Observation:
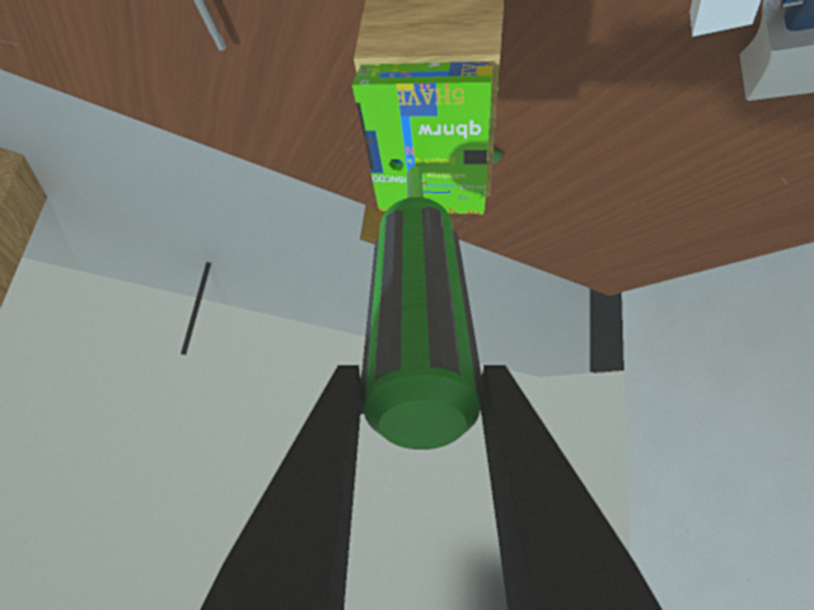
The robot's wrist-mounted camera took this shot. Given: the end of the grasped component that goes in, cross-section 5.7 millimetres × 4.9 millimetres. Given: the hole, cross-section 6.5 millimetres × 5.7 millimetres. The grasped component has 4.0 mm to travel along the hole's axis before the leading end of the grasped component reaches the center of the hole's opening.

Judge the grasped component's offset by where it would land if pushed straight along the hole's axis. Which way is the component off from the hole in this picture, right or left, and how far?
Right, 7.4 mm

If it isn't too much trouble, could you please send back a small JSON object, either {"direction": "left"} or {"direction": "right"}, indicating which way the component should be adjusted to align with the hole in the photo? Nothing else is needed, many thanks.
{"direction": "left"}

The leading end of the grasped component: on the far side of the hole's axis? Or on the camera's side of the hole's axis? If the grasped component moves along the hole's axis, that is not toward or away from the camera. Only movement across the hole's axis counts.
camera's side

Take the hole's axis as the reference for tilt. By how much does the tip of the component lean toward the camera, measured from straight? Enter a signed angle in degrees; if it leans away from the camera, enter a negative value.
-17°

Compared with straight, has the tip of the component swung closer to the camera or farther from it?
farther
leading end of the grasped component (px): (414, 172)
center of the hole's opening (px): (396, 164)
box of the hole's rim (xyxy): [388, 158, 404, 170]
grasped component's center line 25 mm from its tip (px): (415, 203)
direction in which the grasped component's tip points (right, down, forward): [0.00, -0.66, 0.76]
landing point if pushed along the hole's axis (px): (416, 165)
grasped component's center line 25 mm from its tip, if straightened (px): (404, 219)
